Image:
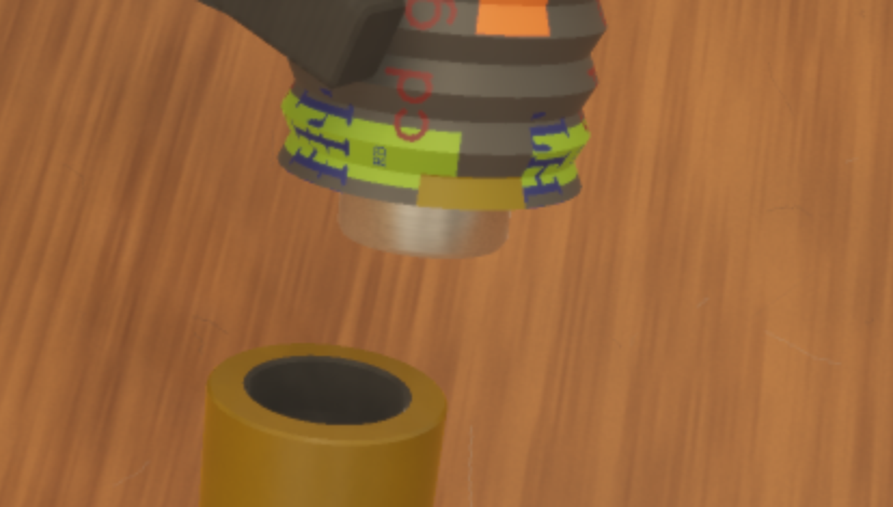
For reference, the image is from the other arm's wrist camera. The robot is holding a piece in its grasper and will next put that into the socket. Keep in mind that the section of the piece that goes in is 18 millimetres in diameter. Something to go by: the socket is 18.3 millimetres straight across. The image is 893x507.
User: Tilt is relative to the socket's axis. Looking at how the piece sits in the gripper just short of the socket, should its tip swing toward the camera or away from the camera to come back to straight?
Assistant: Its tip should swing 2.6° away from the camera.
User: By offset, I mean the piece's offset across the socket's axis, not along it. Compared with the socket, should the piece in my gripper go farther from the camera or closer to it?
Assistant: It should go farther from the camera.
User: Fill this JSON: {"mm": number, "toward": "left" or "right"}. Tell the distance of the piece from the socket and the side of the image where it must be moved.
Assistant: {"mm": 8, "toward": "left"}
